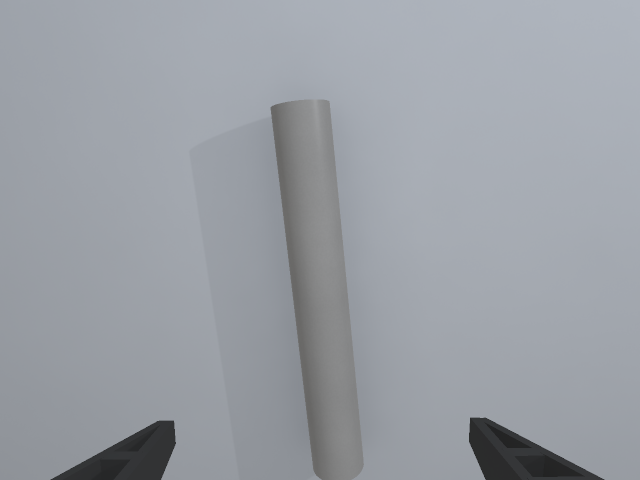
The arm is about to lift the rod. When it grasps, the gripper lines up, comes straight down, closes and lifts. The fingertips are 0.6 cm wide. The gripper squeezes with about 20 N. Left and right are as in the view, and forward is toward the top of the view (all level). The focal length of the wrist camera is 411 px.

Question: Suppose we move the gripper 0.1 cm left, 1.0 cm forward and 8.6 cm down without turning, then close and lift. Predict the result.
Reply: It's held firmly, and lifts cleanly.

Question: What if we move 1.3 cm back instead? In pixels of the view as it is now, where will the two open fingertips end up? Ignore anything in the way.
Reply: (178, 479) and (466, 476)
